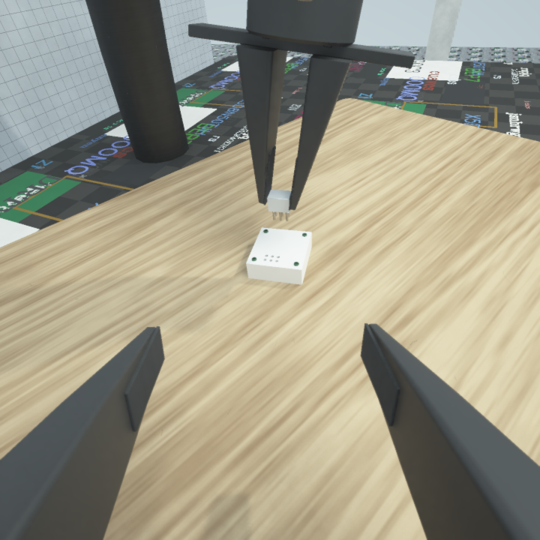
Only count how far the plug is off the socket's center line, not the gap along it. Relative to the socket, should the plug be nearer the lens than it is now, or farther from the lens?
Nearer
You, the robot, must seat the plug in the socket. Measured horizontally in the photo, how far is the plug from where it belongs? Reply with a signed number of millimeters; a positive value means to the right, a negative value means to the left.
+10.6 mm
